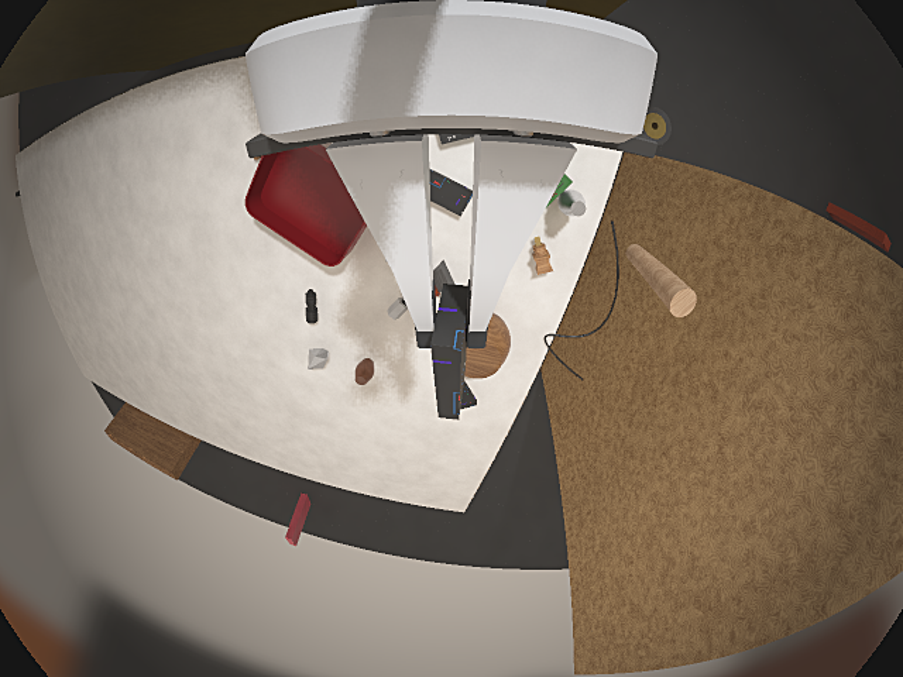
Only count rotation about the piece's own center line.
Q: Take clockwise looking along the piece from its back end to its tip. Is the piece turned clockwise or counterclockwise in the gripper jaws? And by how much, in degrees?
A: Clockwise, 8°
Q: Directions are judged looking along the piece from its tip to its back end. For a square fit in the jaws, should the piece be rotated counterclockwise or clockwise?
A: Clockwise
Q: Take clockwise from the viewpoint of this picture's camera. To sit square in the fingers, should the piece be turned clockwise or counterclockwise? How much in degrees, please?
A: Counterclockwise, 8°
